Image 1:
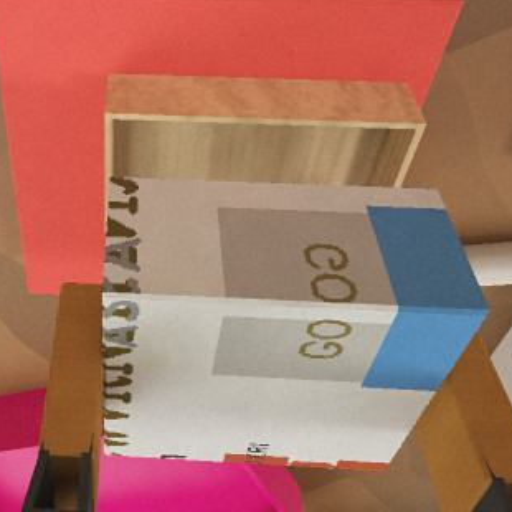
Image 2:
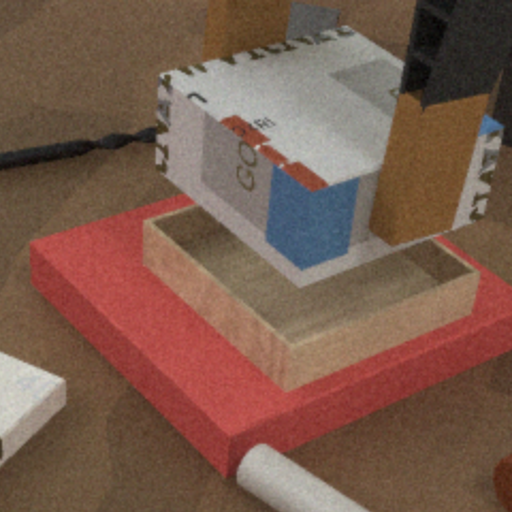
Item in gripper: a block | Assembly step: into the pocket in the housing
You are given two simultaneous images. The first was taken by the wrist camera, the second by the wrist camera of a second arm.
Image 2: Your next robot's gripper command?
It's lined up and straight, so slide it straight in.
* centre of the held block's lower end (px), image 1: (248, 276)
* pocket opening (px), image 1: (242, 222)
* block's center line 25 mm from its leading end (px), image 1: (264, 394)
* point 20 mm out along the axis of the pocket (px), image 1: (252, 300)
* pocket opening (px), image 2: (311, 246)
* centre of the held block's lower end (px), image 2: (318, 195)
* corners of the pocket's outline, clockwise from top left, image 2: (151, 221), (328, 164), (473, 271), (292, 344)
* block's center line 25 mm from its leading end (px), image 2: (331, 100)
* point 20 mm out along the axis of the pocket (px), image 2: (321, 175)
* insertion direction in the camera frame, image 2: [-0.09, 0.70, 0.71]
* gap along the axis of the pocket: 14 mm
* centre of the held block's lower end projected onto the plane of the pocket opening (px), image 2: (311, 246)
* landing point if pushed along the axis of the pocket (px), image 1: (241, 222)

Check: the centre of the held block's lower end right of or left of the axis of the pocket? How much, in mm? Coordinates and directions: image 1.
0 mm

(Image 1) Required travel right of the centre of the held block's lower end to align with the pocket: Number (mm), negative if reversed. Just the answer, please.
0
